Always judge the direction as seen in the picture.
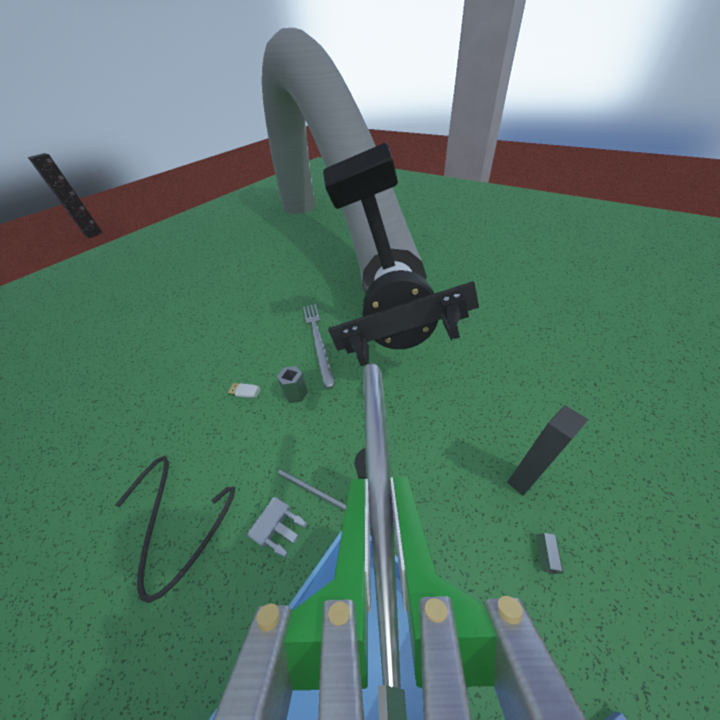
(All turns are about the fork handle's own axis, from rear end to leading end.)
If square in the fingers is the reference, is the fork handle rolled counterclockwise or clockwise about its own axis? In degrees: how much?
15° counterclockwise
